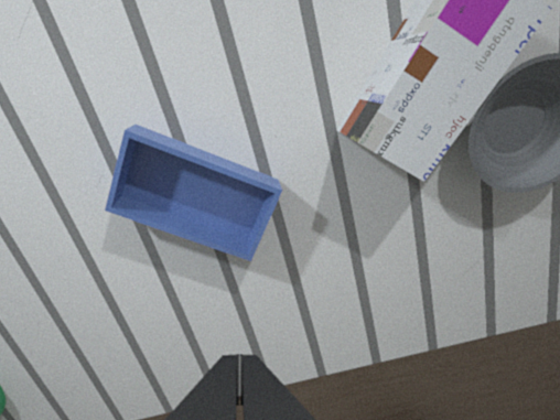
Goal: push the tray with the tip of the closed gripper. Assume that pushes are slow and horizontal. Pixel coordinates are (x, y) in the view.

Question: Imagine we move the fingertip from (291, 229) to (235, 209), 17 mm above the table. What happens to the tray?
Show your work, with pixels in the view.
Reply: In the view, it goes mostly left.
The center of mass is at (195, 192).
The push's line passes through the center of mass.
Pushing left, through the center of mass, slides it with almost no turn.
Answer: It slides along with almost no turn.
